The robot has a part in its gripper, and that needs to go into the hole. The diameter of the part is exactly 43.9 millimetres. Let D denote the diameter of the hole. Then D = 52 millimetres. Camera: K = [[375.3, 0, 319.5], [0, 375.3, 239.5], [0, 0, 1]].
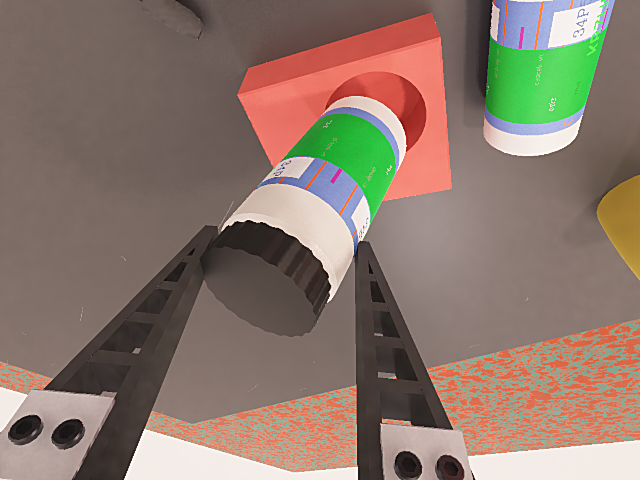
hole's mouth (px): [374, 122]
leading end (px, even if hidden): [362, 138]
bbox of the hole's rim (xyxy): [323, 71, 426, 163]
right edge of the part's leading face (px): [403, 143]
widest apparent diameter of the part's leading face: 82 px
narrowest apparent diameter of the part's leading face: 70 px
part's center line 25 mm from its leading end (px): [343, 166]
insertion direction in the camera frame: [0.07, -0.75, 0.66]
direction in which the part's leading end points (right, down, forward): [0.40, -0.66, 0.63]
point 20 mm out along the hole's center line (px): [375, 144]
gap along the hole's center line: 15 mm
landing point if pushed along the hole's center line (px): [362, 122]
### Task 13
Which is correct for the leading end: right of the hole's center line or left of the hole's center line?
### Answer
left
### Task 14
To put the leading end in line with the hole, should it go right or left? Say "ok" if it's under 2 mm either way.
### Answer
right
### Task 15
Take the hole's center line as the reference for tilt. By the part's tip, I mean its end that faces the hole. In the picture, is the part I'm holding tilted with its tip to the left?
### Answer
No
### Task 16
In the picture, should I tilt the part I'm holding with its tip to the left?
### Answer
Yes
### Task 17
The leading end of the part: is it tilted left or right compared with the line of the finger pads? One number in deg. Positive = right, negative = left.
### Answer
19.9
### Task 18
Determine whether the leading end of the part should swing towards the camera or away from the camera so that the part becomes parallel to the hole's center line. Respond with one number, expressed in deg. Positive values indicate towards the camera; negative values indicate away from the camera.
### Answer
4.9
